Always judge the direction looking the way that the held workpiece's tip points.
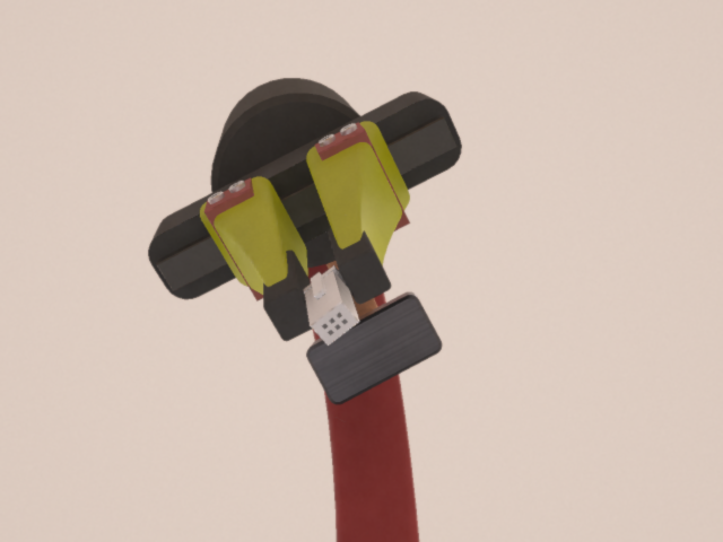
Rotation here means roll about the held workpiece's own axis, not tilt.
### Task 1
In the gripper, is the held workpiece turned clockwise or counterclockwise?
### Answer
clockwise
